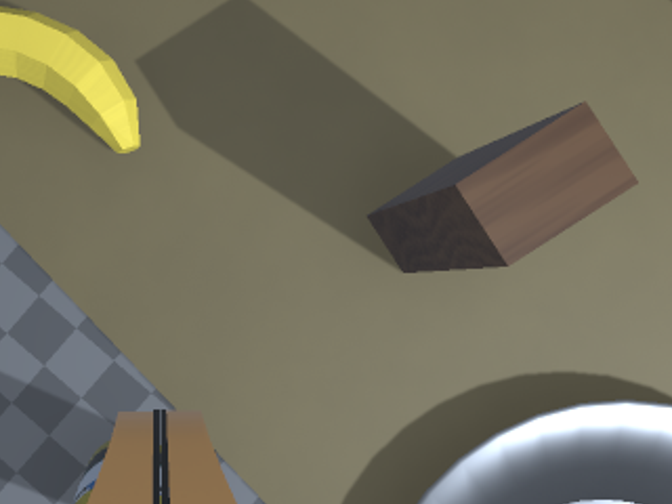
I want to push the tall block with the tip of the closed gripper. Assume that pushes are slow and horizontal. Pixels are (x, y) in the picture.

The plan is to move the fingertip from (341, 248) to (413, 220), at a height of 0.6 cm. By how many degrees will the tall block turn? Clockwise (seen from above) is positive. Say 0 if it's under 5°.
0
